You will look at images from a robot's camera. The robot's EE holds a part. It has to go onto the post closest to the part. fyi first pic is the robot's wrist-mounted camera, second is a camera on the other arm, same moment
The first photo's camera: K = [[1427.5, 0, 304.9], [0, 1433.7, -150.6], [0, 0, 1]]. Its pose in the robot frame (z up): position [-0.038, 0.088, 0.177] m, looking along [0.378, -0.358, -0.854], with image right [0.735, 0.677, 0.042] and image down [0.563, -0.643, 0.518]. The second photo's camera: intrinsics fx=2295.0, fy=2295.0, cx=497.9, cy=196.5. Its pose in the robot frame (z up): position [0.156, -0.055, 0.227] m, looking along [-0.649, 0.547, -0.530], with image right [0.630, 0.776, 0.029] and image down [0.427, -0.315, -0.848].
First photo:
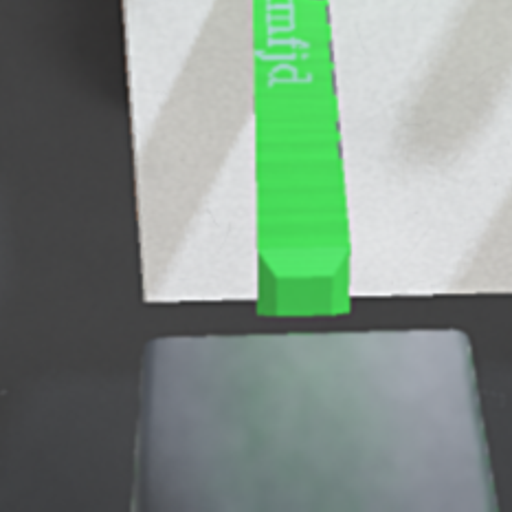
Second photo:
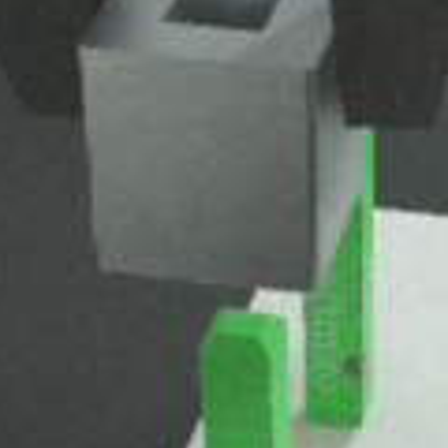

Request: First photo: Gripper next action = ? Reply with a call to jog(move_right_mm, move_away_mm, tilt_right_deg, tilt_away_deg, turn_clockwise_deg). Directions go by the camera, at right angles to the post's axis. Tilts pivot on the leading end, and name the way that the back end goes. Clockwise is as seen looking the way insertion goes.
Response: jog(0.4, -0.4, 0, 0, 0)
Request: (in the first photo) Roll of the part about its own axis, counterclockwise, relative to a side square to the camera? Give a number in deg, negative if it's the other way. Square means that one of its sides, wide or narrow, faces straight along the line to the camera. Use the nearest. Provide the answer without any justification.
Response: -2
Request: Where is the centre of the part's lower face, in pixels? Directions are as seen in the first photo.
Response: [304, 436]
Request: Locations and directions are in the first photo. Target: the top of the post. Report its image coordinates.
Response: [304, 296]
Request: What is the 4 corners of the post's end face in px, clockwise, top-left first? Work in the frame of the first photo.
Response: [276, 277], [332, 275], [331, 314], [276, 315]
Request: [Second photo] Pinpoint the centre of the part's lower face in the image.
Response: [233, 224]
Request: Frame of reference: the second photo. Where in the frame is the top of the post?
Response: [243, 322]
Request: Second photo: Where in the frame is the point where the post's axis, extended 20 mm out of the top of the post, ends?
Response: [236, 126]
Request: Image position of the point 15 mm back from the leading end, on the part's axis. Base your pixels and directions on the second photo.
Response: [227, 70]
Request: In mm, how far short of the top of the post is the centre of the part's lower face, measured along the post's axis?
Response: 11 mm
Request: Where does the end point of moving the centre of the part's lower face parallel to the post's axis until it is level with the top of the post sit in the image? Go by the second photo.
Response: [237, 324]
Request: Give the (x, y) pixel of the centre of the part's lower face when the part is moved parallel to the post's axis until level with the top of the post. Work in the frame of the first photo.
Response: [298, 301]
